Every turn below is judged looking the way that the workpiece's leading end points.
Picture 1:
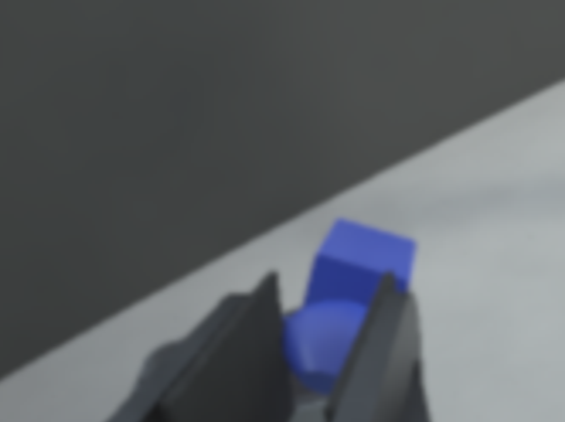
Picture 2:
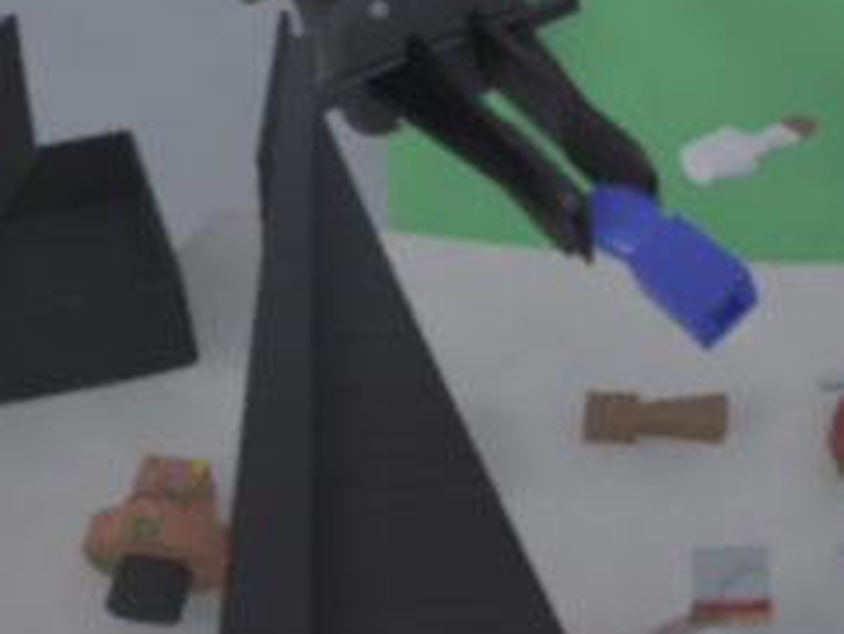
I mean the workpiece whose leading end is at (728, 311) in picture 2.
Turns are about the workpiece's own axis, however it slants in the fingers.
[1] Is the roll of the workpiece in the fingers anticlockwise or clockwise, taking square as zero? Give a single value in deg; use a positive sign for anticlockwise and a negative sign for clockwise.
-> -19
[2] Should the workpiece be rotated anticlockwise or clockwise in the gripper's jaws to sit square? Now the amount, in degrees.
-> anticlockwise, 19 degrees
